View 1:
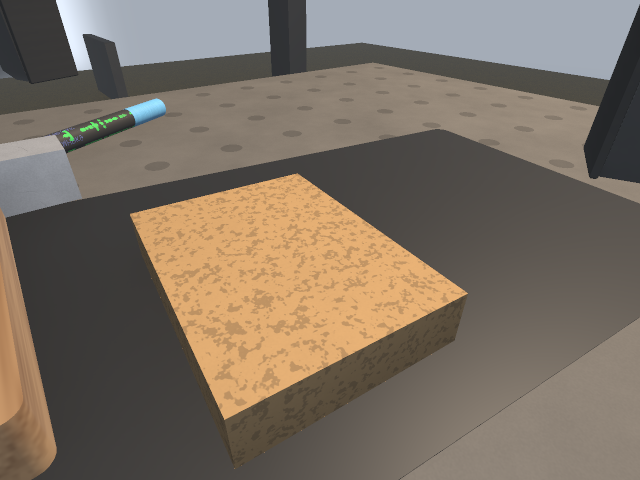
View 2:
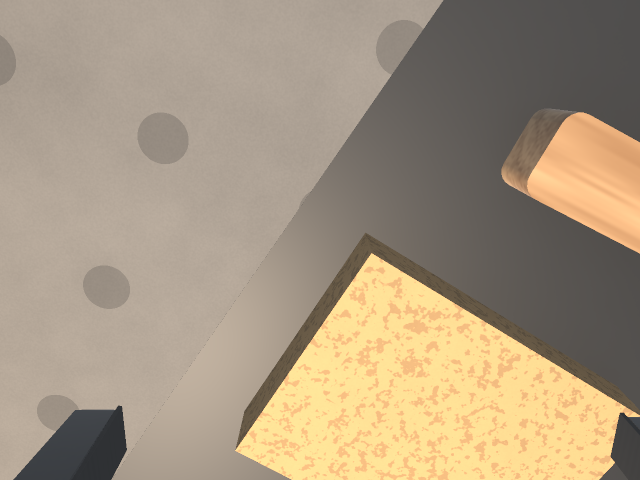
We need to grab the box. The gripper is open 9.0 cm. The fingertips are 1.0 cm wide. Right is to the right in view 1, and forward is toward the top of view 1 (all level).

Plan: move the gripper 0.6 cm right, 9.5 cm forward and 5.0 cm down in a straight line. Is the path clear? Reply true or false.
true
